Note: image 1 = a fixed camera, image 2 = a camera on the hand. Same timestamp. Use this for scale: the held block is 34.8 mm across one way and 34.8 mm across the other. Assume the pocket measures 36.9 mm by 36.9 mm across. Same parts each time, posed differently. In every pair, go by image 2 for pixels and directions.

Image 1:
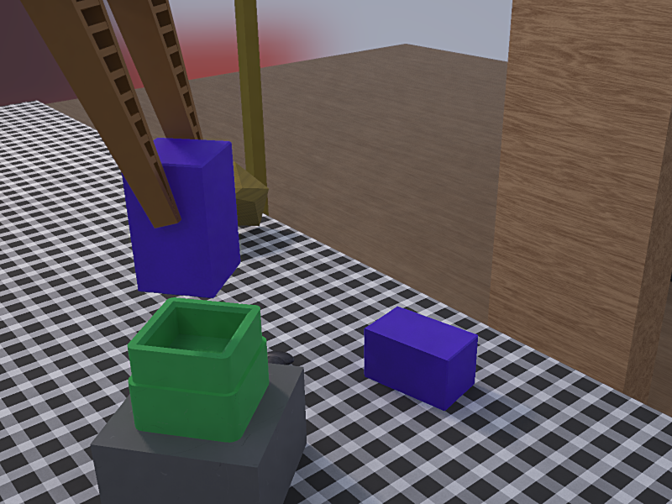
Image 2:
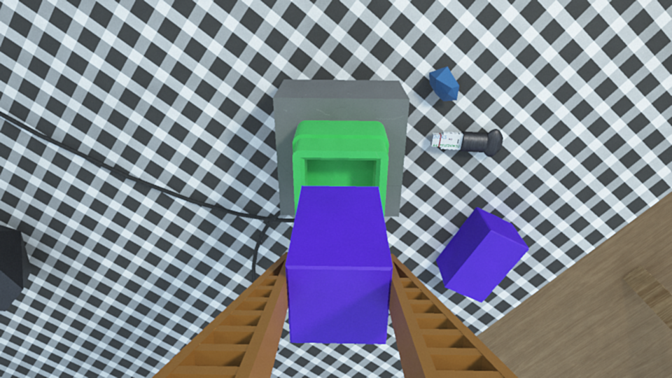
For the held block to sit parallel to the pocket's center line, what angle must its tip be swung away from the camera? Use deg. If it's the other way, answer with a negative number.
0
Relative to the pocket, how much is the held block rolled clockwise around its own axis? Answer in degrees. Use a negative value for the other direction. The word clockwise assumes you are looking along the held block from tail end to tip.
0
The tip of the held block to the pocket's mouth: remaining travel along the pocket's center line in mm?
25 mm

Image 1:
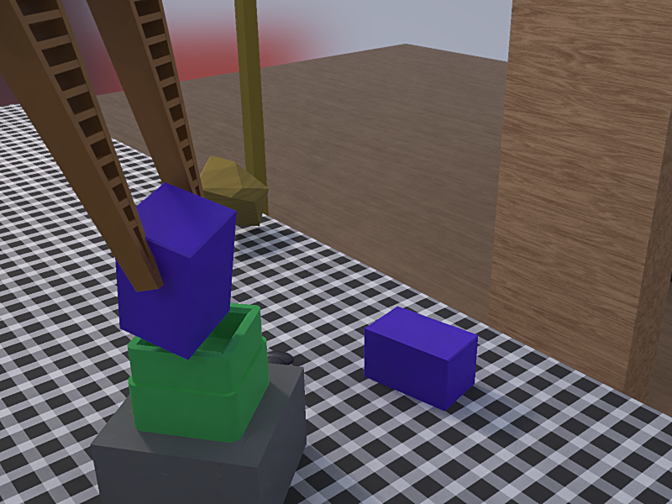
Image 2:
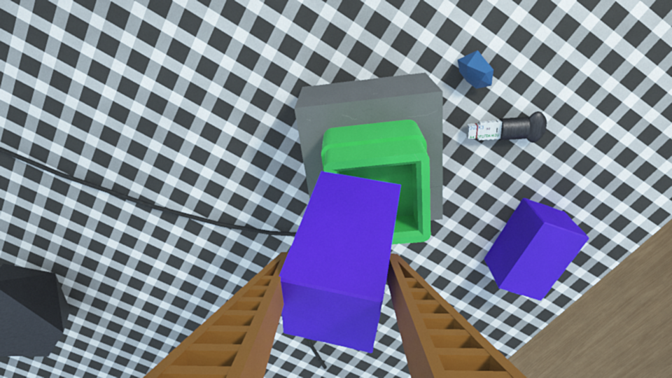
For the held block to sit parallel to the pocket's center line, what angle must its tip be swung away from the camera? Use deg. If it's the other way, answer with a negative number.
12
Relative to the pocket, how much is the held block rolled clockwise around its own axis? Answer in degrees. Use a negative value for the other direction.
11
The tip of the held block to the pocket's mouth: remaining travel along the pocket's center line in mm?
8 mm
